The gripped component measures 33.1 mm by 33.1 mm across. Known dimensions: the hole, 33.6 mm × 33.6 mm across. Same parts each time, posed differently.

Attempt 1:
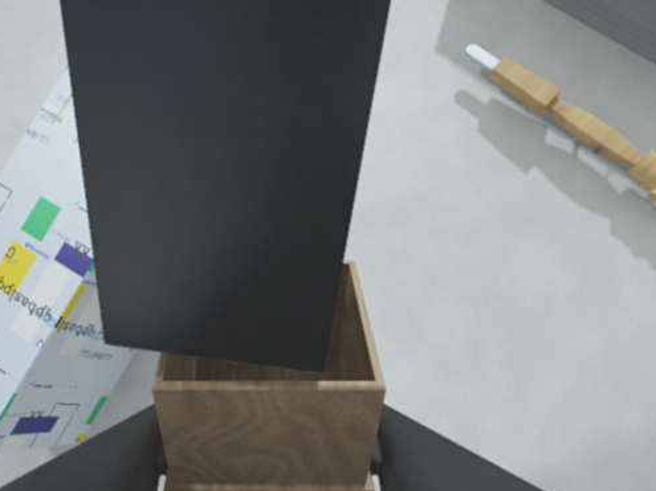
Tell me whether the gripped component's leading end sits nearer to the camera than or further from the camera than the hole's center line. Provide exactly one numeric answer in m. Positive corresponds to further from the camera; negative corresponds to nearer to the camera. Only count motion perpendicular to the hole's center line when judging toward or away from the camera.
-0.001
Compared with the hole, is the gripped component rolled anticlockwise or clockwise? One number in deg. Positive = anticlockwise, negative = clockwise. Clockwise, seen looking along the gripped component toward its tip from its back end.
-7
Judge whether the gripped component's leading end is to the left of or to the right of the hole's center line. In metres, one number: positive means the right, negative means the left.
-0.007
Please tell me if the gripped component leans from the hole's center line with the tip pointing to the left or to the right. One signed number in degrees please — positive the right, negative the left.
-5
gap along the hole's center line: 0.003 m

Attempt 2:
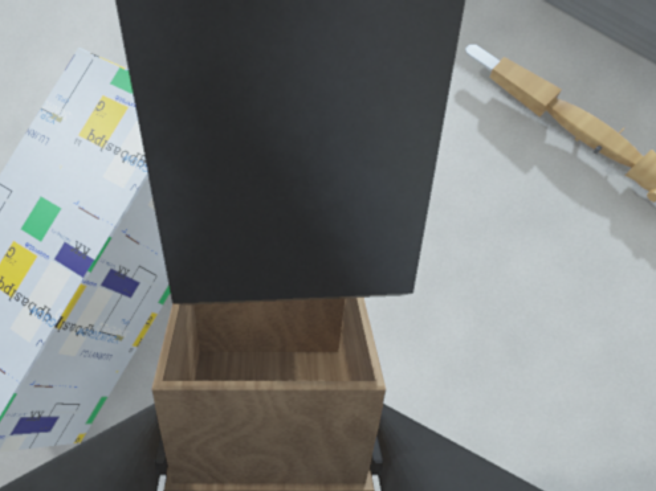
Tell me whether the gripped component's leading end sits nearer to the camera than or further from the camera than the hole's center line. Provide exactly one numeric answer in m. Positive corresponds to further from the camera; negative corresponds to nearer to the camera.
0.000
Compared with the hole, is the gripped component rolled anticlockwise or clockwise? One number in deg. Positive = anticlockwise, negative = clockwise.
+2
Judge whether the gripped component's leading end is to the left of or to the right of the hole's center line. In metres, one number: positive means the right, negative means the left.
+0.003
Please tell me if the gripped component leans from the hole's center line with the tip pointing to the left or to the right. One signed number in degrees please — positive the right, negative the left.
+2
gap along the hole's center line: 0.015 m

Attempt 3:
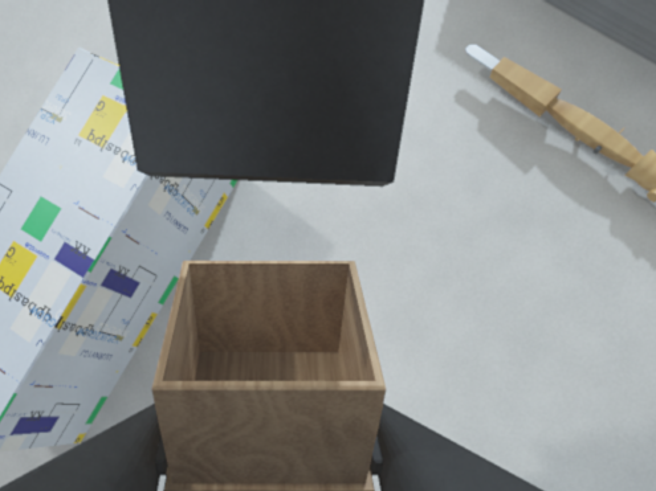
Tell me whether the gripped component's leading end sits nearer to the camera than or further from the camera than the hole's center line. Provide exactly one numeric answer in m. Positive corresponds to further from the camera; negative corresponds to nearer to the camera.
+0.006
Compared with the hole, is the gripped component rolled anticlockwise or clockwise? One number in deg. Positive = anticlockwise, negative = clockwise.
-6
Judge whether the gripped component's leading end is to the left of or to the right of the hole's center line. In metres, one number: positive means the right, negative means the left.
+0.001
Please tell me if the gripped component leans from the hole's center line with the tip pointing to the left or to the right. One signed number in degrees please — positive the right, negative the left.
0
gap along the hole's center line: 0.030 m

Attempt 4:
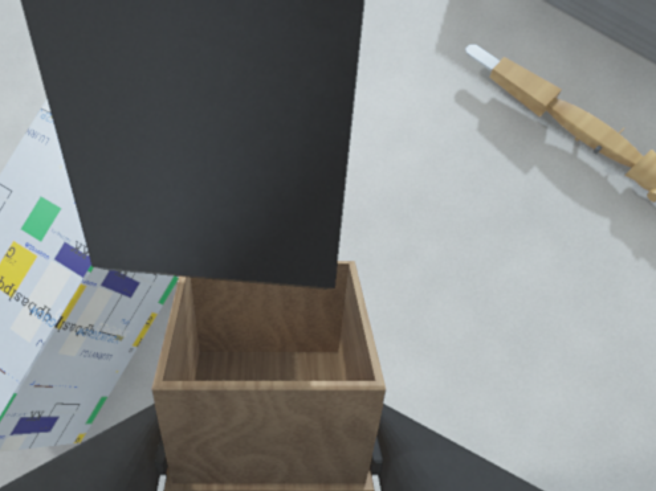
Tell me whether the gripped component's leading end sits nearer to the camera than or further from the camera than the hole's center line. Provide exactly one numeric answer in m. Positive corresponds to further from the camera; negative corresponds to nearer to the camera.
0.000
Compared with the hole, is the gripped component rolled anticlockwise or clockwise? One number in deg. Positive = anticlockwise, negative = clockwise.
-9
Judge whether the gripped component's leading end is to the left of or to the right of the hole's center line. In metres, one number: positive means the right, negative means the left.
-0.005
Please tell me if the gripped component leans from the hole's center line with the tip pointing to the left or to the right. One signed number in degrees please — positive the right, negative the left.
0
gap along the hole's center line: 0.018 m

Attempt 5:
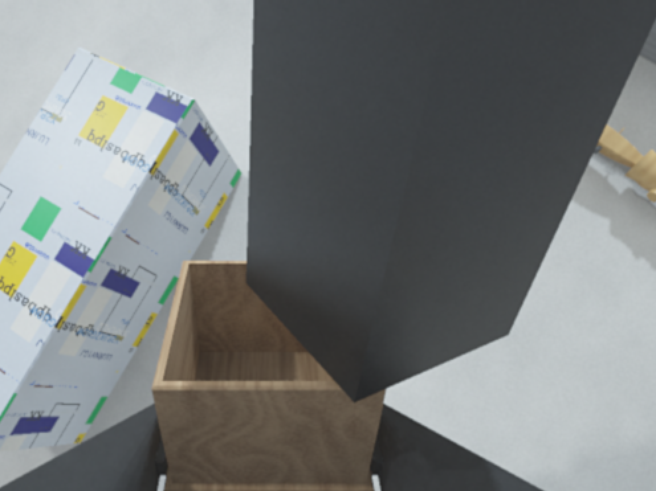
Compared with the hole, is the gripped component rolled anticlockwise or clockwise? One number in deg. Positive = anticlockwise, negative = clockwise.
+30
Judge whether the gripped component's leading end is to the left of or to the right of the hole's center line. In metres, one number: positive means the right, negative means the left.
+0.018
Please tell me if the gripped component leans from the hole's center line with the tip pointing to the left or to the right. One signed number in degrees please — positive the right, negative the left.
-3
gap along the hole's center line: 0.001 m

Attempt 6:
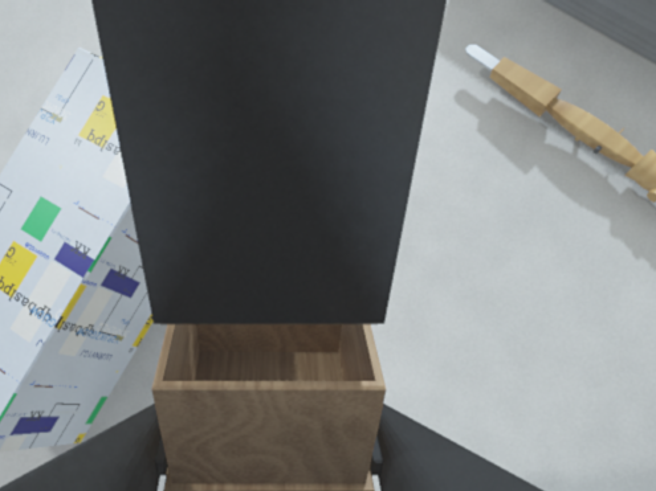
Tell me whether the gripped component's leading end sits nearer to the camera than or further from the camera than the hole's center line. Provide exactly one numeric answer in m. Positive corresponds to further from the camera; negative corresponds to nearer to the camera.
0.000
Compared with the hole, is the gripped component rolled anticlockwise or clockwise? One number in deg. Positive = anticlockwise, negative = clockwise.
0
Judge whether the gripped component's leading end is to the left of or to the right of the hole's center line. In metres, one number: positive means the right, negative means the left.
0.000
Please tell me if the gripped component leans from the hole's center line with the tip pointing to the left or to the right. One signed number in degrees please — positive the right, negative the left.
0
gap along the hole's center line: 0.010 m

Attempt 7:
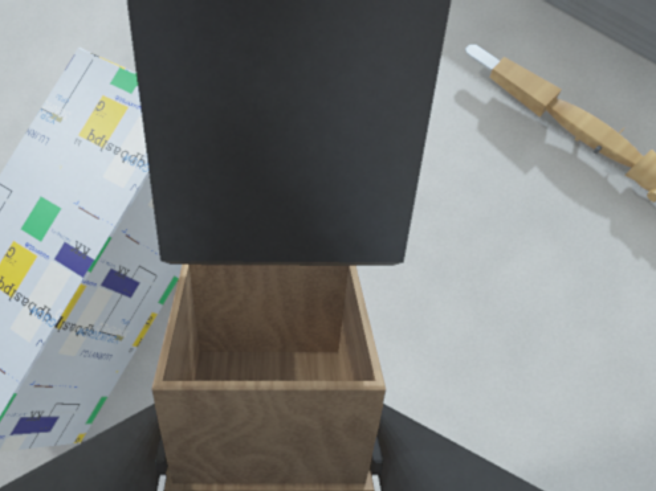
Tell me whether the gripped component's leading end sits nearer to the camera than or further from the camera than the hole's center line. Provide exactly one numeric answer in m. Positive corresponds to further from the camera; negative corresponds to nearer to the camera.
+0.002
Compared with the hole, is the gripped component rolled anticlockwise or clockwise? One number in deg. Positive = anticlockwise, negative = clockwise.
0
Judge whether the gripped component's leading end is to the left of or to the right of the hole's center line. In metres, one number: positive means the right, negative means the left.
+0.002
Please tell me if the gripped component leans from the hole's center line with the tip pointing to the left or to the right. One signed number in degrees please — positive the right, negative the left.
0
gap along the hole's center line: 0.018 m
